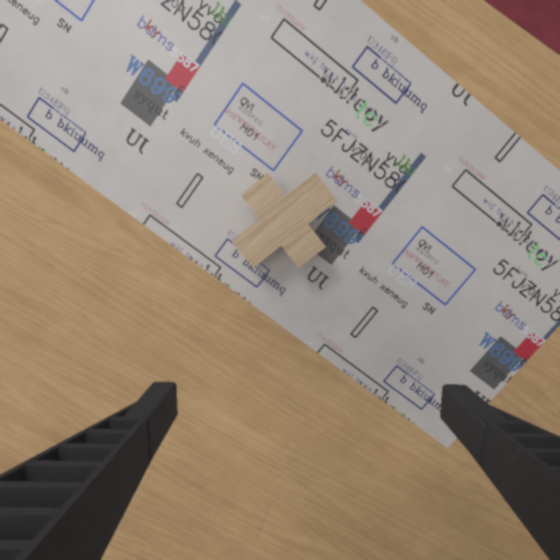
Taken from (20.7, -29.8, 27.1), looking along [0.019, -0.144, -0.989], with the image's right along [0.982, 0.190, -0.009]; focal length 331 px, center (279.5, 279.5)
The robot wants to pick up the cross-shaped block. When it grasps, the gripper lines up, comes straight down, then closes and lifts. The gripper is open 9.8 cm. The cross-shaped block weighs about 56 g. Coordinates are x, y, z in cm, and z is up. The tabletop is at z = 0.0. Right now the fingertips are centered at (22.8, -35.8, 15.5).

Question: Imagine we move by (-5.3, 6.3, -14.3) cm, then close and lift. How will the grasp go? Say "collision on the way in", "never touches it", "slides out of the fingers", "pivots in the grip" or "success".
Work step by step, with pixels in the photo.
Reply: Open fingertips: (179, 218) and (306, 219)
Their height above the table: 1.2 cm
Way in: a finger hits the cross-shaped block at (321, 210).
Answer: collision on the way in

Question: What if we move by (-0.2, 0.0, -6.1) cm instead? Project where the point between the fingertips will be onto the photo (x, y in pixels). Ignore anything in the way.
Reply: (296, 344)

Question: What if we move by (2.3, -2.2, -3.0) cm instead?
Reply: (342, 420)

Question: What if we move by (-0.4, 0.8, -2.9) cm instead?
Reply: (299, 350)
